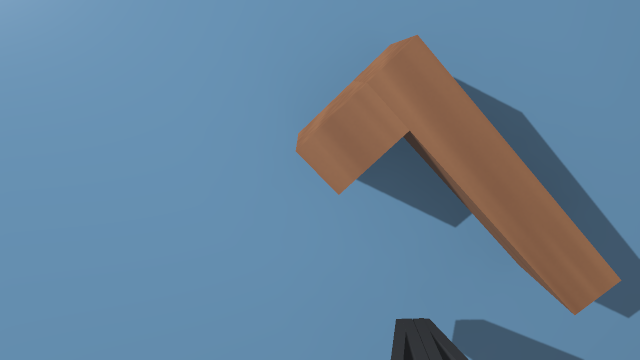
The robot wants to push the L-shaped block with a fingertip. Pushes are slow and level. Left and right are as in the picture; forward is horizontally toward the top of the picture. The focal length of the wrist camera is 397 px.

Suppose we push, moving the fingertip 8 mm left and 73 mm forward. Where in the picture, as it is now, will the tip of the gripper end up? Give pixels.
[396, 84]

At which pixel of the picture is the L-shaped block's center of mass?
[451, 165]

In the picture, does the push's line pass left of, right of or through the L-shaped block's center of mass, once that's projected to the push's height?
Left of it

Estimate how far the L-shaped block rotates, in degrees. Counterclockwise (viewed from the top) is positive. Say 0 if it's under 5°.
-25

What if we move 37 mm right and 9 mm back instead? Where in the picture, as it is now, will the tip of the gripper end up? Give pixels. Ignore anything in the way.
[528, 357]

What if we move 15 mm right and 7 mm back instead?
[457, 352]
